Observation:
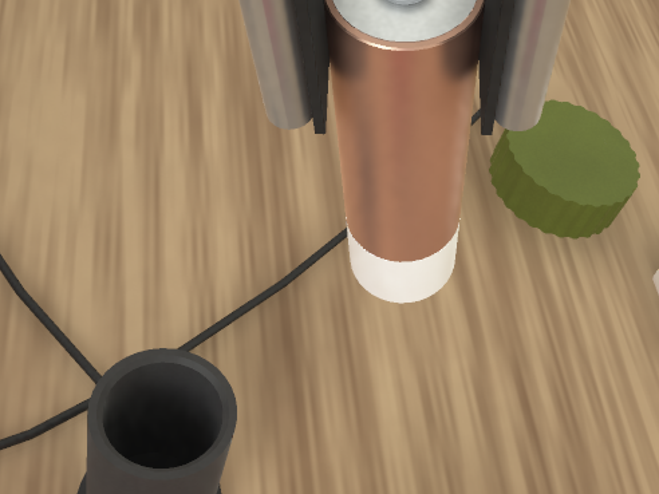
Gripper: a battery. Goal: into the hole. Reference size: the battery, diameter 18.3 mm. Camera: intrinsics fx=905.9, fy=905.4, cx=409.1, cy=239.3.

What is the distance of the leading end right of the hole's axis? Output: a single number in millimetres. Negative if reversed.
31.1
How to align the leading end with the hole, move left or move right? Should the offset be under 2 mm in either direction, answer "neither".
left
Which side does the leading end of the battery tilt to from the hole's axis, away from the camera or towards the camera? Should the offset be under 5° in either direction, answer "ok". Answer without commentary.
away
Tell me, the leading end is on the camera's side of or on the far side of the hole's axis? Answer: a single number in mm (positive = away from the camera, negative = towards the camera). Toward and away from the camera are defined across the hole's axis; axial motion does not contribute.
26.8
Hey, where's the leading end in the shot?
(402,256)
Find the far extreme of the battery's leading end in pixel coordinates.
(411,211)
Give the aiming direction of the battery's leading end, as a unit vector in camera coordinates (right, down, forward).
[-0.01, 0.48, 0.88]
